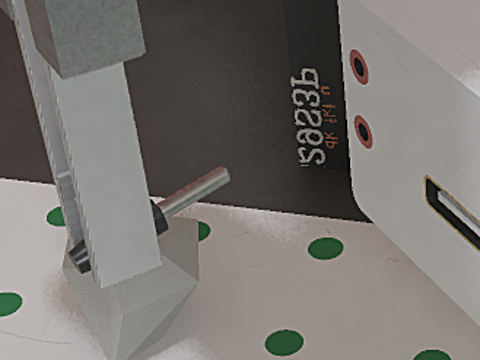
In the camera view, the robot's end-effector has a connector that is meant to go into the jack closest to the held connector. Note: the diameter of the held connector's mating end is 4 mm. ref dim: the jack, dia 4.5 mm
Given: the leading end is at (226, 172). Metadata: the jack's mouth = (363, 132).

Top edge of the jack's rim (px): (359, 122)
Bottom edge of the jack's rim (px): (366, 141)
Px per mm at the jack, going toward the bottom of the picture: 4.3
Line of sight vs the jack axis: 66°
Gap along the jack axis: 34 mm
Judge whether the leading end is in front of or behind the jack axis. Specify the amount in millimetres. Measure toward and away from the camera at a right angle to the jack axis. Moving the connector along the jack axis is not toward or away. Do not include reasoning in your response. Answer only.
Behind, 1 mm
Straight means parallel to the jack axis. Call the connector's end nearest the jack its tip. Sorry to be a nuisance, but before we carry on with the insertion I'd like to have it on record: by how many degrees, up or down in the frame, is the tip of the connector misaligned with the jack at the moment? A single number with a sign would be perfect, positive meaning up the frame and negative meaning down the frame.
+10°
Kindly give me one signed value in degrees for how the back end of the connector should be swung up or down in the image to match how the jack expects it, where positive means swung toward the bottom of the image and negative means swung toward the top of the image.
-10°
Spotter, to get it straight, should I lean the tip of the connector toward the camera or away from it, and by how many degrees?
Away from the camera, 3°
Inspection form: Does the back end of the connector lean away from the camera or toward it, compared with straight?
The back end leans 3° away from the camera.
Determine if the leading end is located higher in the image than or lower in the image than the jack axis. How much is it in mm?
Higher, 2 mm
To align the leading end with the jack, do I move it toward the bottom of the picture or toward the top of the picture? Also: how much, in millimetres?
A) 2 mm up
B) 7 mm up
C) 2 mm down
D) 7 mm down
C
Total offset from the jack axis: 3 mm
